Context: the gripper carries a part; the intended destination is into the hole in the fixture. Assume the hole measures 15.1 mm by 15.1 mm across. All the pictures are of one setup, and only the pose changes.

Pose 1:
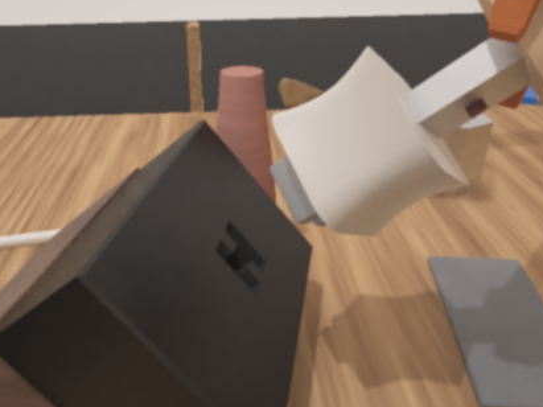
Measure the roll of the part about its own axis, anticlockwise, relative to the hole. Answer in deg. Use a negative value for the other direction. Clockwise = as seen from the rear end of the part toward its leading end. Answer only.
-37

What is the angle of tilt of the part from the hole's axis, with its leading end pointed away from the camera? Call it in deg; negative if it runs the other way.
-1

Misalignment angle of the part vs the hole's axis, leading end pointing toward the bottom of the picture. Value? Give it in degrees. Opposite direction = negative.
-1

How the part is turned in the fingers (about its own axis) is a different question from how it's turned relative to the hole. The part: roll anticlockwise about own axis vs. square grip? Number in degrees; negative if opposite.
-1

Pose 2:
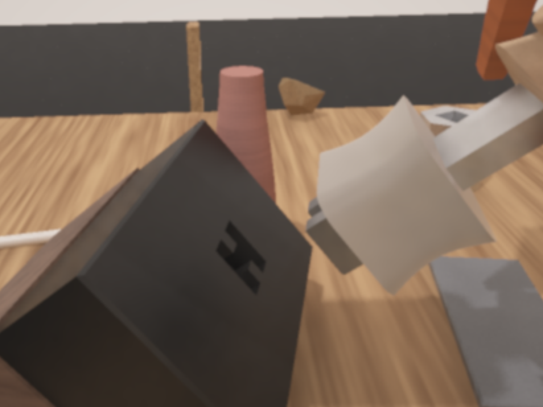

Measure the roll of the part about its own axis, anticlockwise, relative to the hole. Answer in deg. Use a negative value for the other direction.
1

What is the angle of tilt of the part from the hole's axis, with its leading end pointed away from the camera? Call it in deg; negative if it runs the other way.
-2

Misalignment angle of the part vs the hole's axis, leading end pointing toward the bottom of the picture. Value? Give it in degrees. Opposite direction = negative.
1

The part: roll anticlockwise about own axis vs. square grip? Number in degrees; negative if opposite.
-22

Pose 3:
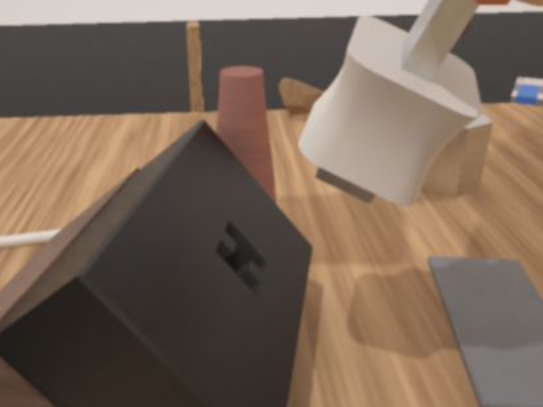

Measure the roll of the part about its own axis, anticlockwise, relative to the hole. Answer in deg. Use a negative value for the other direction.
0

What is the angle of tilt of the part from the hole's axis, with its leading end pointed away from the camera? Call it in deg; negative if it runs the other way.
17

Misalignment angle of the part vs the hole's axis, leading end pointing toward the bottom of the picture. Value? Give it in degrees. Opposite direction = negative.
22

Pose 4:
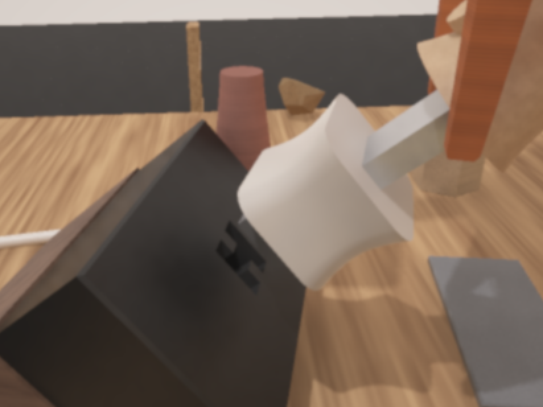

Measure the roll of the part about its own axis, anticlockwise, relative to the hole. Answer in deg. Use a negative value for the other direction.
-3

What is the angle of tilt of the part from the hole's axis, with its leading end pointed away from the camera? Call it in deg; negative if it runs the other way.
3

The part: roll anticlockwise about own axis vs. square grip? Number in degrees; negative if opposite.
0

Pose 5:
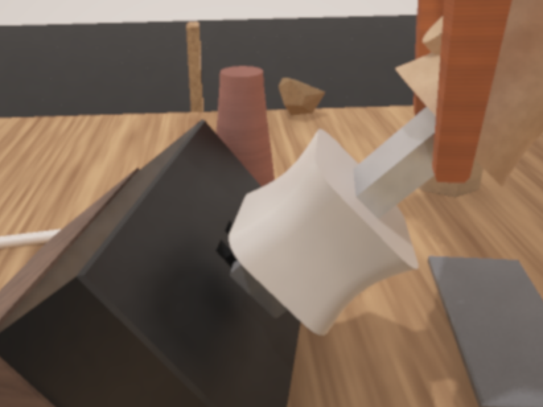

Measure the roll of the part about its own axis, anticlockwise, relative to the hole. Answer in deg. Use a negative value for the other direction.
-3

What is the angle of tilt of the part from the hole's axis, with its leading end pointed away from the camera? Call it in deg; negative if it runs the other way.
-3

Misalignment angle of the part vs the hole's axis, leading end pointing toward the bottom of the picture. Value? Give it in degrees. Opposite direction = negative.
8

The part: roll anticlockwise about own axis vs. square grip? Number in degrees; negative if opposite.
0

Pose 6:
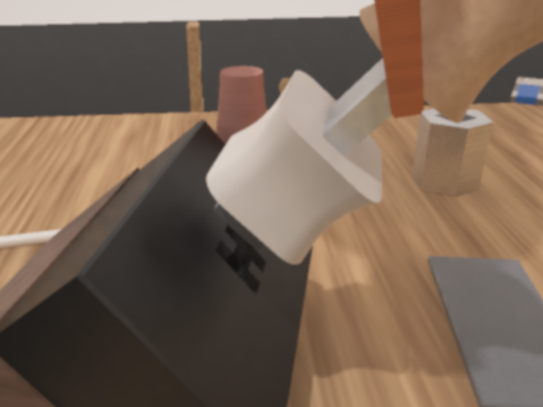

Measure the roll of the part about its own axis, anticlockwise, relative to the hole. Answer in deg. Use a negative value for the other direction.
0

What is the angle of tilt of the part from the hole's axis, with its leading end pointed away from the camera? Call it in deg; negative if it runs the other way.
4

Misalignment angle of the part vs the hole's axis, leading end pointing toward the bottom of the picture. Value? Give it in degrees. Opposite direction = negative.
7

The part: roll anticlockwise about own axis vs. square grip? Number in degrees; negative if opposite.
0

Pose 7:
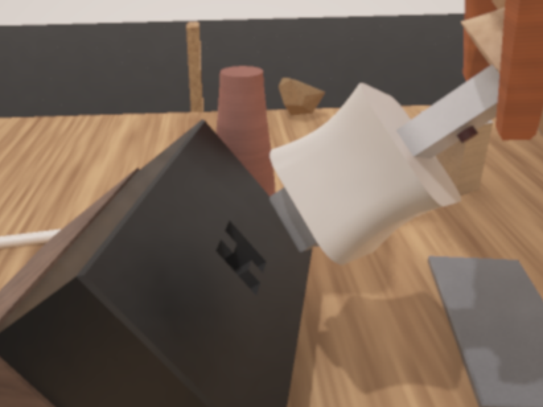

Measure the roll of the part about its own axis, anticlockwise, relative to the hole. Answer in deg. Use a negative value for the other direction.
-29

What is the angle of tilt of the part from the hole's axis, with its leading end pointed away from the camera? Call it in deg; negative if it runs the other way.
1

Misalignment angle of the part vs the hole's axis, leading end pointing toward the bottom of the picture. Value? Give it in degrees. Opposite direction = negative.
1

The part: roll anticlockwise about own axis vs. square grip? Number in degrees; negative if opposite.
-29

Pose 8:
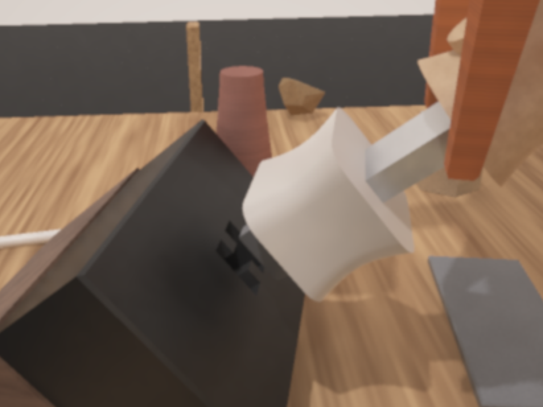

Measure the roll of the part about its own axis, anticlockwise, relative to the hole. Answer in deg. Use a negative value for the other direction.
0

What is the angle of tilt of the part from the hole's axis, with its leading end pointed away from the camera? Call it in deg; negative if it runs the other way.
0

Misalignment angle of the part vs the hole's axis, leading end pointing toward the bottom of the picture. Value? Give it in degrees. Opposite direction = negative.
0

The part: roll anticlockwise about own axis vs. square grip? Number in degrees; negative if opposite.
0
